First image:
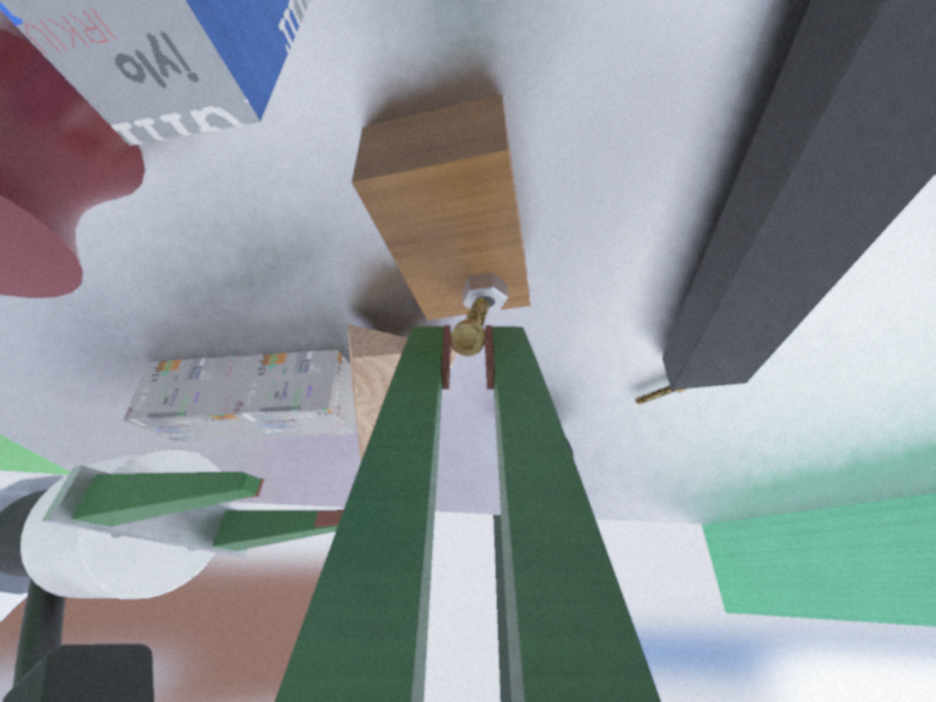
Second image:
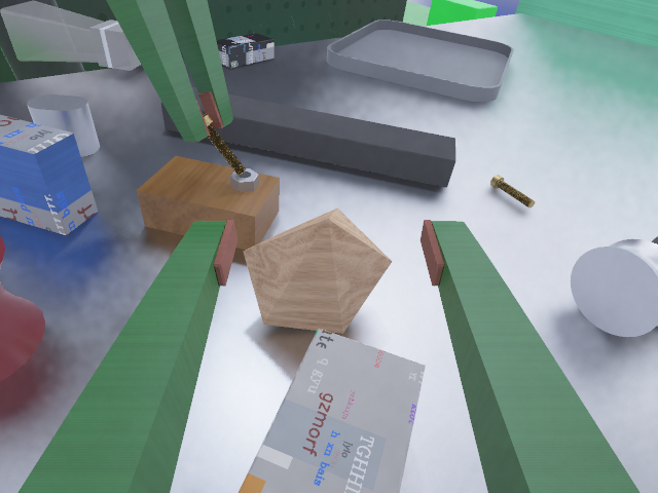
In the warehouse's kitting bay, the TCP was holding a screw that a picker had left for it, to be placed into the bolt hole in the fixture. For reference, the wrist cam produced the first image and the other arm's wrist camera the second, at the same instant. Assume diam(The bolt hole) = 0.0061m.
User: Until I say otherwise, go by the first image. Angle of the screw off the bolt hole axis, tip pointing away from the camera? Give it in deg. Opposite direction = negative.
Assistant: 38.6
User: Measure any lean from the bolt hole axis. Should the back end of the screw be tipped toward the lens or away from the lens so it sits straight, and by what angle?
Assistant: Away from the lens, 38.6°
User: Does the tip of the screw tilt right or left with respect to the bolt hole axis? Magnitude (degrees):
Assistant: right, 6.5°
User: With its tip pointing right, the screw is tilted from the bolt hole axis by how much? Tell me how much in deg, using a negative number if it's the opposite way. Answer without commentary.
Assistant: 6.5
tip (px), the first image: [480, 305]
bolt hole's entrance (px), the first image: [485, 302]
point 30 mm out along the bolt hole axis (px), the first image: [488, 399]
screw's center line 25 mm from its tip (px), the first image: [468, 335]
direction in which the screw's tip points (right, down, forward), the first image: [0.14, -0.37, 0.92]
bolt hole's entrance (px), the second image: [244, 174]
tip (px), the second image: [242, 172]
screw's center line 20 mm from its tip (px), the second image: [213, 135]
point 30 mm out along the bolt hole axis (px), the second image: [242, 110]
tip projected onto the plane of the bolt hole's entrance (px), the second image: [242, 175]
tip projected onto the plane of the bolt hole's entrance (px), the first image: [480, 301]
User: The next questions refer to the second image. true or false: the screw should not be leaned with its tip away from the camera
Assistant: false
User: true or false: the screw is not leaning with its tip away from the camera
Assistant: true
